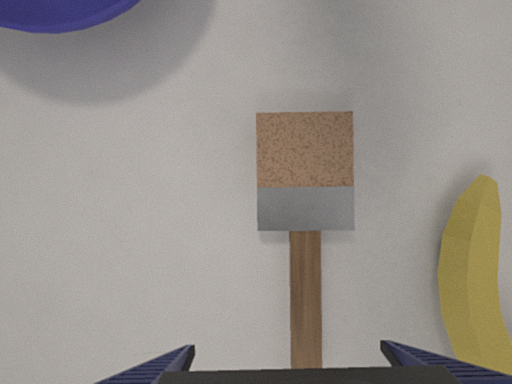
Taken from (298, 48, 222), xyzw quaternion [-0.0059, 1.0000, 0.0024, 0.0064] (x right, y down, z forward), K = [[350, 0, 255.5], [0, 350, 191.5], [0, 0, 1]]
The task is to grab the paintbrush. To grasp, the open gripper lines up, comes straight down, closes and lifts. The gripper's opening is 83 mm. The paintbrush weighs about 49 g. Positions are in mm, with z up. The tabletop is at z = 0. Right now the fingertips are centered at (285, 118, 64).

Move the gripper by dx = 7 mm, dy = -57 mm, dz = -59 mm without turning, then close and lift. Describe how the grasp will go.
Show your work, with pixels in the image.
Open fingertips: (202, 214) and (336, 210)
Their height above the table: 6 mm
Way in: a finger hits the paintbrush at (341, 215).
Answer: A finger hits the paintbrush on the way in.

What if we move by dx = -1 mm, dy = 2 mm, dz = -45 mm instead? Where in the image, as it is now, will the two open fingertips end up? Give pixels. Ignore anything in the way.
(211, 317) and (354, 314)

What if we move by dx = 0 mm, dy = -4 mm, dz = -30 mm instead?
(205, 316) and (360, 313)

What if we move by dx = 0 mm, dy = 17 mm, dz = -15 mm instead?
(200, 370) and (369, 366)
